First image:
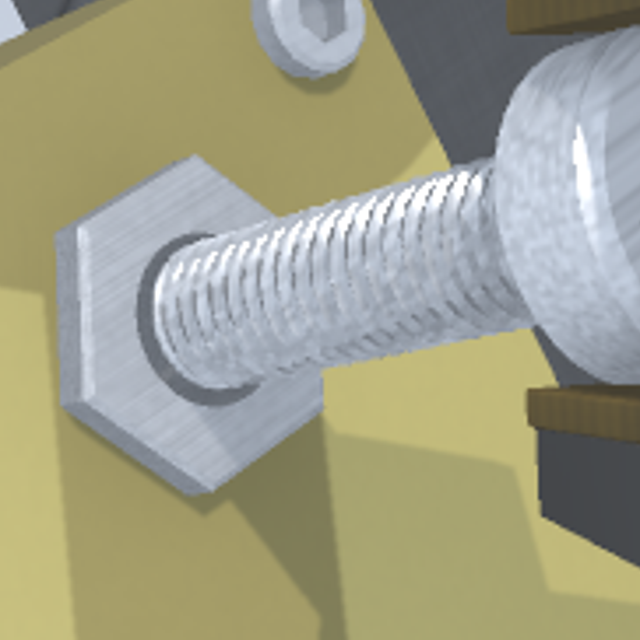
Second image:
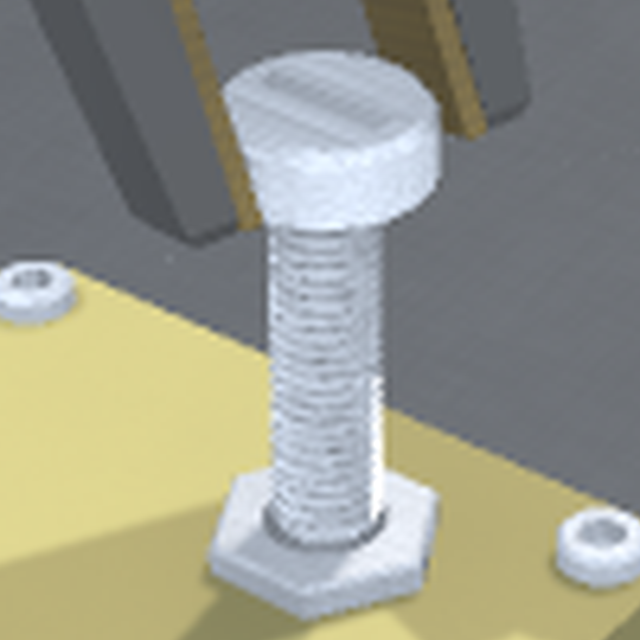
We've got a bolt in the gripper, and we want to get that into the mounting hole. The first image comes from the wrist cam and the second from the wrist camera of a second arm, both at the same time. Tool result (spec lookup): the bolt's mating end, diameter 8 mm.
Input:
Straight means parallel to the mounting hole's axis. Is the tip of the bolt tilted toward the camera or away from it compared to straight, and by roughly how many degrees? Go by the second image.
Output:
Away from the camera, 2°
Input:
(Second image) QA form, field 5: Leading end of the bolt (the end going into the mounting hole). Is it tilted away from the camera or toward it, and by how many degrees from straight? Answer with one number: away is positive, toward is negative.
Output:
2°
